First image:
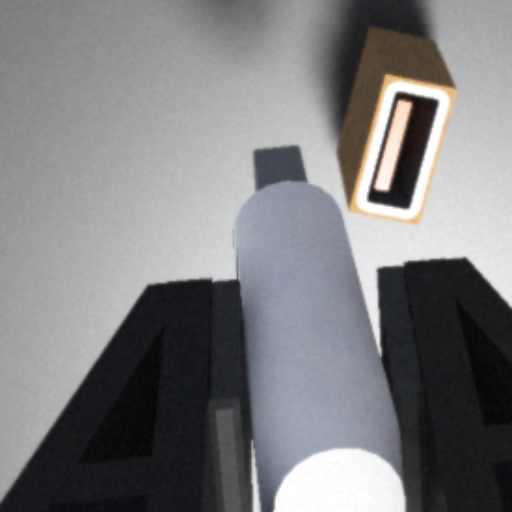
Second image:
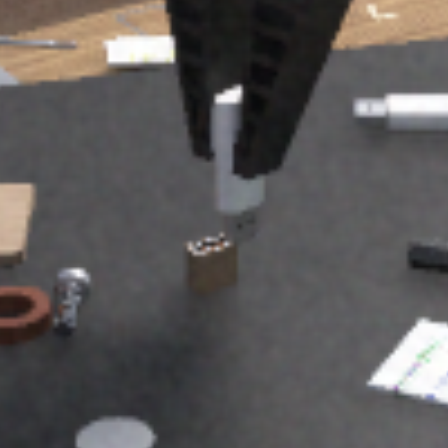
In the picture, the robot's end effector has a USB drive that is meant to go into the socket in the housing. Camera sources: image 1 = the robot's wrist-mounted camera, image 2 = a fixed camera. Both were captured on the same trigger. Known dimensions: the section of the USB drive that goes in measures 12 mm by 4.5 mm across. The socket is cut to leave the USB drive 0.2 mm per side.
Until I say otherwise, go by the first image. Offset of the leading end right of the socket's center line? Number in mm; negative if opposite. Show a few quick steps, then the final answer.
Leading end at (280, 204), socket at (402, 150)
Gap along the axis ≈ 6.8 mm
Pushed straight in, it lands at (276, 175)
Its miss has a component of 128.2 px left
Scale that way ≈ 10.0 px/mm
Offset = 128.2 / 10.0 = 12.8 mm
Answer: -12.8
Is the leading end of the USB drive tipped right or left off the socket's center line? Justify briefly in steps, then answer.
Leading end at (280, 204)
30 mm back along its center line: (311, 378)
If it were straight, that would be at (299, 375)
The difference has a component of 11.4 px right
At about 13.19 px/mm, that's 11.4 / 13.19 = 0.9 mm
Its back end leans asin(0.9 / 30) = 2° that way, so its leading end points left
Answer: left
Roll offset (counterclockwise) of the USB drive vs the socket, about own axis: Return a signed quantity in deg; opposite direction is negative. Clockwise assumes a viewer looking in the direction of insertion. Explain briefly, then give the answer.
Across its leading end, its midline runs from (256, 207) to (303, 202)
Matched to the socket, that would run from (257, 200) to (302, 208)
So it's rolled about 18° counterclockwise
Answer: 18
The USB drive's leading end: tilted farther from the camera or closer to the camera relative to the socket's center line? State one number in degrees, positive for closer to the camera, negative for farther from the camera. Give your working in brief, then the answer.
If it were straight, the USB drive would be seen about 25° from end-on
It's seen about 26° from end-on
Its back end leans 26 - 25 = 1° farther from the camera, so its leading end points closer to the camera
Answer: 1
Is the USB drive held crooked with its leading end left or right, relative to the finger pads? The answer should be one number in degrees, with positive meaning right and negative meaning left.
-4
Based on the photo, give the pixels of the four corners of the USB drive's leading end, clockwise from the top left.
(252, 148), (299, 143), (307, 259), (260, 265)
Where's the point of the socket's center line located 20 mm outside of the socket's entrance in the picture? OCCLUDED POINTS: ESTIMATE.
(431, 242)
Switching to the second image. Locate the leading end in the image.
(241, 237)
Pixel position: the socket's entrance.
(211, 244)
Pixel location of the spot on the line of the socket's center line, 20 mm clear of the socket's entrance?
(209, 190)
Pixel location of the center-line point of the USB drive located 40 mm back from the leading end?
(236, 123)
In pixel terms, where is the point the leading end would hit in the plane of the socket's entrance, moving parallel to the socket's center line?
(241, 256)
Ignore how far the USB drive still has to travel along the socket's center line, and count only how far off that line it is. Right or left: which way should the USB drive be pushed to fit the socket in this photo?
It should be pushed to the left.
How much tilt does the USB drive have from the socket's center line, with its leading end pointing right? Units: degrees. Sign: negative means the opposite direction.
1
